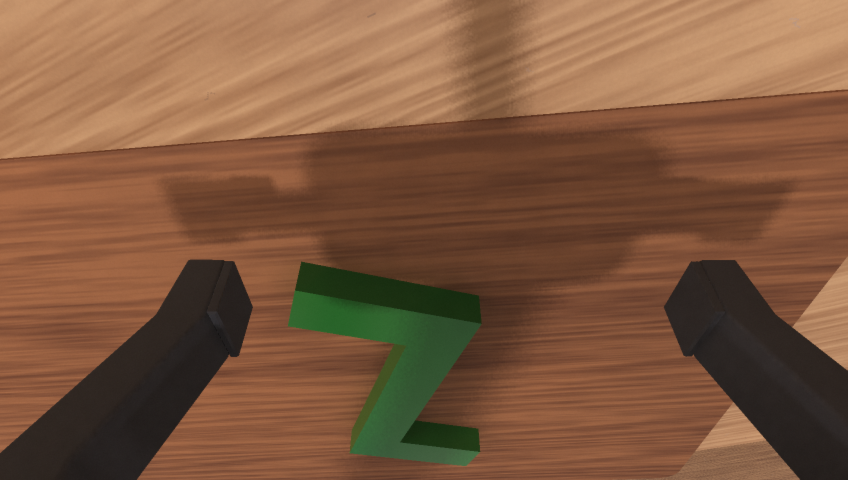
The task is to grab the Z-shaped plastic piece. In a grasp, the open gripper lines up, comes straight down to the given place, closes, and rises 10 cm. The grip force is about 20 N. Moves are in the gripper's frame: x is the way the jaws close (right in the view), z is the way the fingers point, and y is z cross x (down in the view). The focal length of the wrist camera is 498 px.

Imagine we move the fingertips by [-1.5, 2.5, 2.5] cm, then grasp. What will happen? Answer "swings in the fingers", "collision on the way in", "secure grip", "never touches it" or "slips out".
slips out

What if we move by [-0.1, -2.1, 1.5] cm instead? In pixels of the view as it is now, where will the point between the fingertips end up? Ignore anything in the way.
[459, 180]

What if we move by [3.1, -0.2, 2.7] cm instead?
[563, 207]
